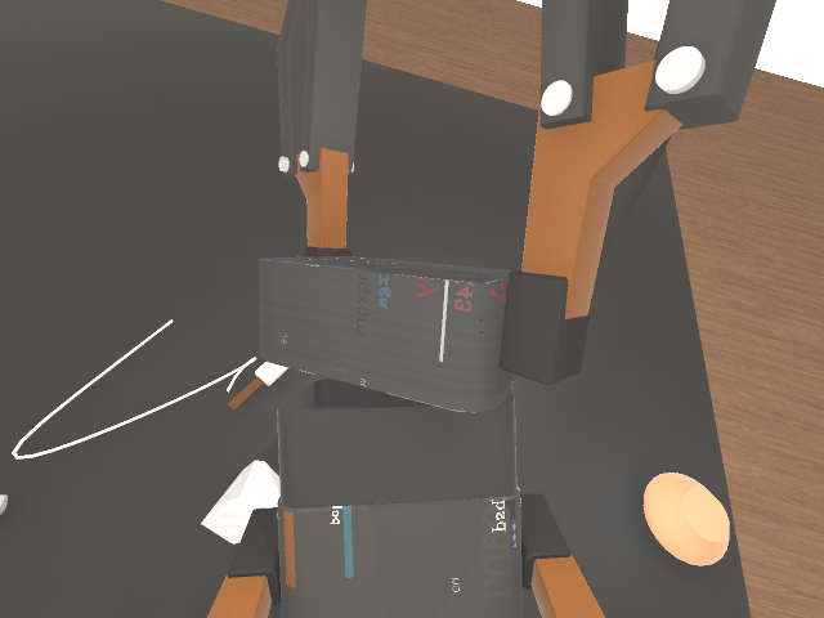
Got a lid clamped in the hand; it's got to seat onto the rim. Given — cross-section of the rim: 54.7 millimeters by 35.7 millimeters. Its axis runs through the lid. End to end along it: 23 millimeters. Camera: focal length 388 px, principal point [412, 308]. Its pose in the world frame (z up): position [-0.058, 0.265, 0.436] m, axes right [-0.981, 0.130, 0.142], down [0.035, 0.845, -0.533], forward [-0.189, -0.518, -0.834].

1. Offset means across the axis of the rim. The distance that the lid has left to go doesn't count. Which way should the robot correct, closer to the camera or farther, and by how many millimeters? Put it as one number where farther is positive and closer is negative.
+4.8 mm
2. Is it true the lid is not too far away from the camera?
Yes
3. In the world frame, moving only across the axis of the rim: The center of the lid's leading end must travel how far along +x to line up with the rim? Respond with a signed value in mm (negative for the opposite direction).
-0.7
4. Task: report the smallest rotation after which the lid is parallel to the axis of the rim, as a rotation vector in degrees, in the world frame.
[9, 2, 3]
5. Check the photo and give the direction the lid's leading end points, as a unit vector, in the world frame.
[0.06, 0.73, -0.68]
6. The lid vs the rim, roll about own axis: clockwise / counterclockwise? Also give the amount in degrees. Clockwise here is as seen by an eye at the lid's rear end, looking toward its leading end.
29° clockwise
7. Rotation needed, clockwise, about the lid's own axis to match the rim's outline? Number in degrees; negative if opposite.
-29
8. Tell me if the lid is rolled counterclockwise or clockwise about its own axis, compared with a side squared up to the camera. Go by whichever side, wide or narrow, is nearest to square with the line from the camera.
Clockwise
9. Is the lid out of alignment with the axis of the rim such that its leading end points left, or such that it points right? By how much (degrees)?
5° left
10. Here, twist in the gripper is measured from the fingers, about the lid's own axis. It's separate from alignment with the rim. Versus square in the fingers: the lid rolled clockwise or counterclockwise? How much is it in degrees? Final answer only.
22° counterclockwise
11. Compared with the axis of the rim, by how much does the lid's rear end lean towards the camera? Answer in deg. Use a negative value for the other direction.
9
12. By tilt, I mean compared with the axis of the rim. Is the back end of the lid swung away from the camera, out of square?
No
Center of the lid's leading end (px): [396, 359]
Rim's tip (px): [397, 387]
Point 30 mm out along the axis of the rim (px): [393, 274]
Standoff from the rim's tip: 8.3 mm
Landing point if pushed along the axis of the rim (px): [397, 392]
